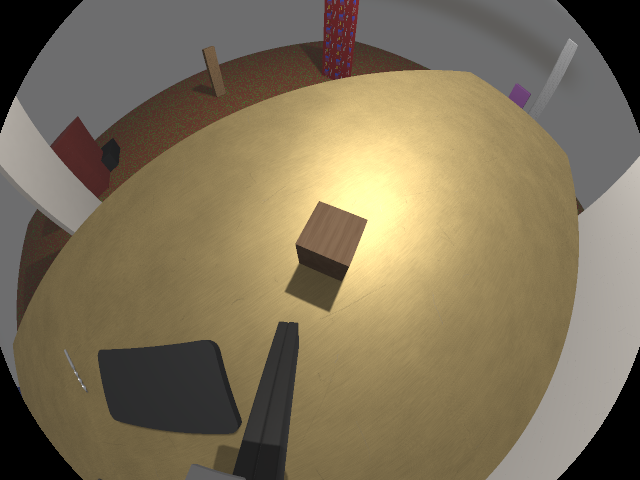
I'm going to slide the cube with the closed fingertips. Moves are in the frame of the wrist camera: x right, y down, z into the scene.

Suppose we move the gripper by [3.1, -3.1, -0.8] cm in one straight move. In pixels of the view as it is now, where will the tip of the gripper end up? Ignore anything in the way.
[344, 288]

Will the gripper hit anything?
No

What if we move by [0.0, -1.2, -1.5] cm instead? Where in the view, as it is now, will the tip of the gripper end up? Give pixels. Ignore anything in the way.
[284, 325]

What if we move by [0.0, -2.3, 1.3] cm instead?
[290, 293]
